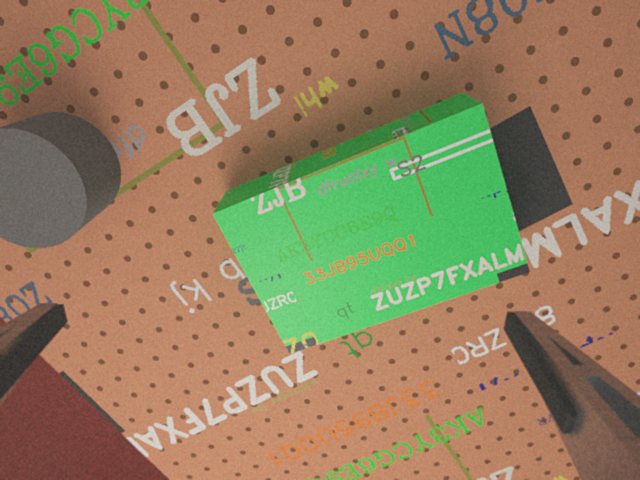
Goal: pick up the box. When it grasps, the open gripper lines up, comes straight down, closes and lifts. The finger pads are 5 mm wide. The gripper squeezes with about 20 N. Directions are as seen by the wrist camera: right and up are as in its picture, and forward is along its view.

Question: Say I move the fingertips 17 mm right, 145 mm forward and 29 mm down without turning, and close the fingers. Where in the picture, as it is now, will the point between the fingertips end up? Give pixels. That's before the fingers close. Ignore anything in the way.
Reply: (335, 327)

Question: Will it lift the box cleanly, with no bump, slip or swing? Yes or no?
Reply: No

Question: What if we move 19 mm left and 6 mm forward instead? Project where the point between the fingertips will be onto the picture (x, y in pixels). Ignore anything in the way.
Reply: (215, 312)

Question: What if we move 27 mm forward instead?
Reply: (290, 302)

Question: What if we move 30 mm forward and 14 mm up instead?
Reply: (291, 256)

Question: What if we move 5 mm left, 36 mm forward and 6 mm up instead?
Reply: (277, 280)
